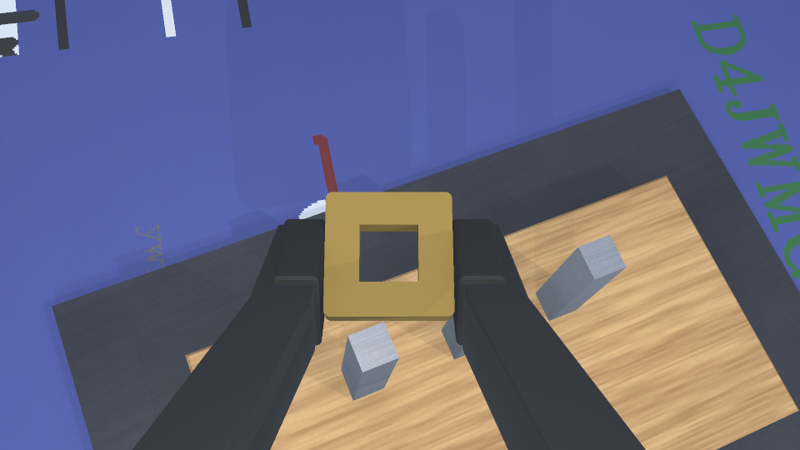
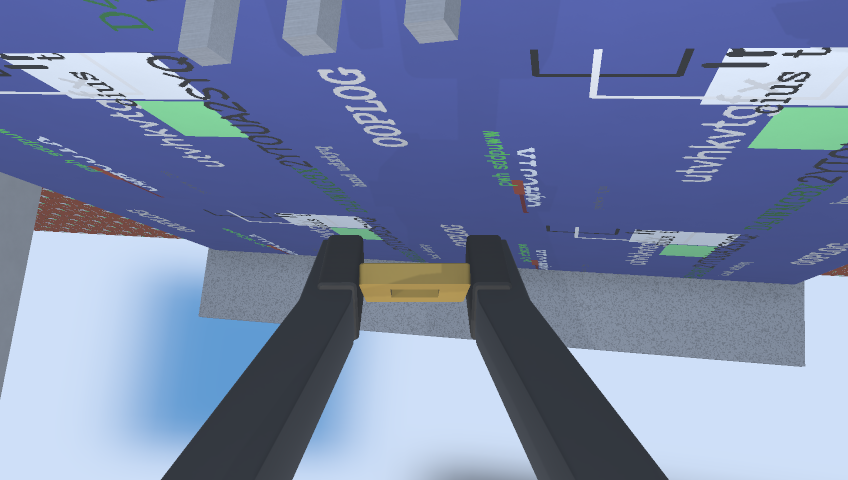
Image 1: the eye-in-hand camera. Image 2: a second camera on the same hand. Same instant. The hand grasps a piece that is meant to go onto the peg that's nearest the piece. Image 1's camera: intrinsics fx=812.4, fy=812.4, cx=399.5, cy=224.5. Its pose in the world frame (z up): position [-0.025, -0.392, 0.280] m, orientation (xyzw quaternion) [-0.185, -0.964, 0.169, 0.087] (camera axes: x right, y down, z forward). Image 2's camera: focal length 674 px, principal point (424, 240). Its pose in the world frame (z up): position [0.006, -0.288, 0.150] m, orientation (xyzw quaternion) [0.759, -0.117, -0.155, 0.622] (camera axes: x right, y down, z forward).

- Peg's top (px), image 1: (373, 346)
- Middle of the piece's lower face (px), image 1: (388, 259)
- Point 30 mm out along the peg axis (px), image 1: (383, 317)
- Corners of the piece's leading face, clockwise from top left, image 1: (327, 199), (449, 199), (452, 320), (324, 321)
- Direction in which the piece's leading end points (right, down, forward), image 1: [-0.01, 0.29, 0.96]
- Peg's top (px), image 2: (431, 32)
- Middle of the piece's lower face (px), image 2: (414, 273)
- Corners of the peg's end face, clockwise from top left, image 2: (403, 23), (443, 19), (457, 39), (419, 43)
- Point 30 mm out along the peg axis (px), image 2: (420, 148)
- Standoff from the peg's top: 60 mm
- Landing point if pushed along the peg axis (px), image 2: (436, 40)
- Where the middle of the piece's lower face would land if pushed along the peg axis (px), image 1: (368, 331)
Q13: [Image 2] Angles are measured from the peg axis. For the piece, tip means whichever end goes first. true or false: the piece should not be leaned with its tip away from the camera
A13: true
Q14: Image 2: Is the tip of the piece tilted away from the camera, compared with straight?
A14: Yes
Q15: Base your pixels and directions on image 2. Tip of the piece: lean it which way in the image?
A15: Right
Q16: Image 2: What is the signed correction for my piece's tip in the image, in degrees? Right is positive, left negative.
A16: 5°
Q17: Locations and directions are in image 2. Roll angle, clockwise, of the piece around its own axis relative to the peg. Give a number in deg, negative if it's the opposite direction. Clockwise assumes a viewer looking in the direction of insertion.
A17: 22
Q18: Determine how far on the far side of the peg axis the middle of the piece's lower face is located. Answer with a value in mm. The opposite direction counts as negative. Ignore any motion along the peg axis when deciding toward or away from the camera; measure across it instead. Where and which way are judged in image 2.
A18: 4
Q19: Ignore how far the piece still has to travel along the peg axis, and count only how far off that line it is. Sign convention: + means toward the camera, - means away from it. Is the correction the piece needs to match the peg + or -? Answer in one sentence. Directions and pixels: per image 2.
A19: The correction is +.
